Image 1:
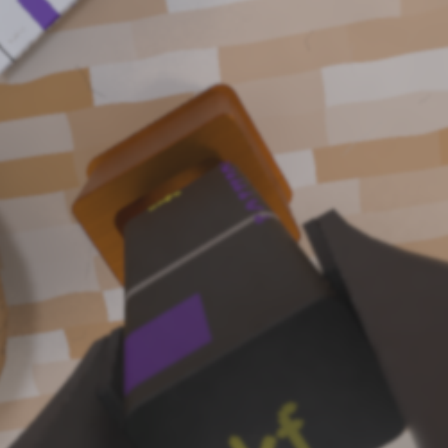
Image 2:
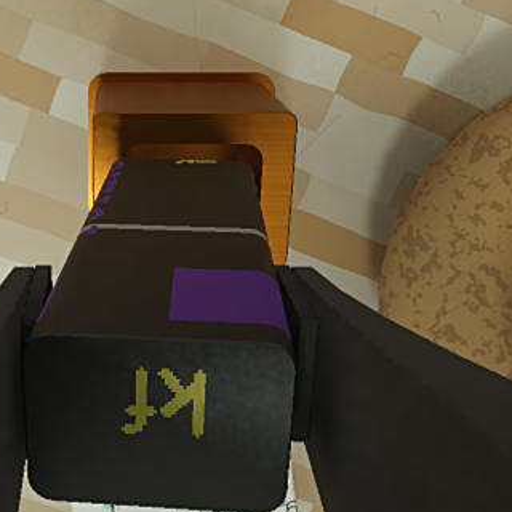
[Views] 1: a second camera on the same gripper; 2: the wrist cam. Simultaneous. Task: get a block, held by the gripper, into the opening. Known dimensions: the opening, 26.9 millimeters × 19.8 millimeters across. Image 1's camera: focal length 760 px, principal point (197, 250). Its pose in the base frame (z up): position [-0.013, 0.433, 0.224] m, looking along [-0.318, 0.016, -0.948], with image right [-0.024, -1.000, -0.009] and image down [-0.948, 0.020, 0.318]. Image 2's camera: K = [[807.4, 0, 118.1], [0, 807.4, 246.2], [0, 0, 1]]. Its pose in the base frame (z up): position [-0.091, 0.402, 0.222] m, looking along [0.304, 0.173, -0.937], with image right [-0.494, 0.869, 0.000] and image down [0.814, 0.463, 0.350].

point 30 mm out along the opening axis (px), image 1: (182, 272)

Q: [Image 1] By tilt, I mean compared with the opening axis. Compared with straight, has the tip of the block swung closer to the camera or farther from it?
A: farther

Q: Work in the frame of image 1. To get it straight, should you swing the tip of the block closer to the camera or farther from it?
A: closer
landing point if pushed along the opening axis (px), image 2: (176, 192)
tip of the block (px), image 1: (200, 231)
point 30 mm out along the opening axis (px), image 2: (208, 247)
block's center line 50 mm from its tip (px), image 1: (235, 330)

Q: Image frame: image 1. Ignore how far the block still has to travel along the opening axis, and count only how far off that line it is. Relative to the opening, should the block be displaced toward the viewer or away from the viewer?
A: Away from the viewer

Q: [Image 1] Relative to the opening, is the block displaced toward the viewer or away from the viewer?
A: Toward the viewer

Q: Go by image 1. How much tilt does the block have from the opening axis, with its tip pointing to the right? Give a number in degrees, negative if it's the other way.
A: -6
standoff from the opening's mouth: 11 mm
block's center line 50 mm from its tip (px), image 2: (167, 321)
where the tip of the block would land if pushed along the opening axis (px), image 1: (200, 216)
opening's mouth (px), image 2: (192, 193)
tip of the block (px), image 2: (180, 209)
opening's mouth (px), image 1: (186, 223)
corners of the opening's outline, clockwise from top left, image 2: (124, 144), (264, 144), (257, 241), (124, 241)

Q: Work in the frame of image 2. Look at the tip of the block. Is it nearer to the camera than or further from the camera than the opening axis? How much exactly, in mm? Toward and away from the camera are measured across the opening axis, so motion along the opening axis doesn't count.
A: nearer, 1 mm
